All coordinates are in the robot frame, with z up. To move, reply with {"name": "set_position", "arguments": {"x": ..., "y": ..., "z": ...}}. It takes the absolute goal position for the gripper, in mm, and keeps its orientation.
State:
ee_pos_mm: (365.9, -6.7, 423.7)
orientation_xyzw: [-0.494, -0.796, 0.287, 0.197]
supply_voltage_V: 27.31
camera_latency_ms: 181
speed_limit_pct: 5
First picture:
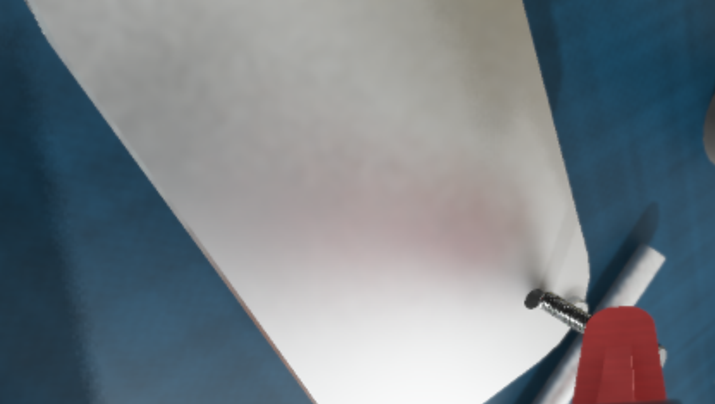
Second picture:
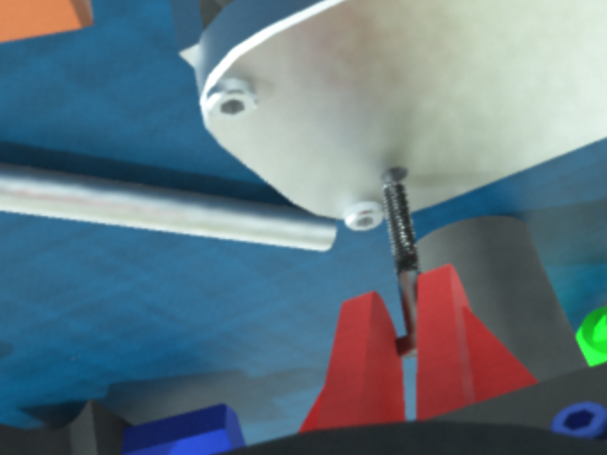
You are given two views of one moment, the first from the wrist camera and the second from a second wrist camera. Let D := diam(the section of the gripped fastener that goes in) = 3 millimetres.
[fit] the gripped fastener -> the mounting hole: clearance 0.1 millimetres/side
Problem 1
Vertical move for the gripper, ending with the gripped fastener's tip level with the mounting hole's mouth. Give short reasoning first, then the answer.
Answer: Now at (365.9, -6.7, 423.7)
Move by (0.0, 0.0, -0.4)
x: 365.9 + 0.0 = 365.9
y: -6.7 + 0.0 = -6.7
z: 423.7 - 0.4 = 423.3
Answer: {"name": "set_position", "arguments": {"x": 365.9, "y": -6.7, "z": 423.3}}
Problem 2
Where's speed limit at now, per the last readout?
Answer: 5%
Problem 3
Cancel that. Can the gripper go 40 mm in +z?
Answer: {"name": "set_position", "arguments": {"x": 365.9, "y": -6.7, "z": 463.7}}
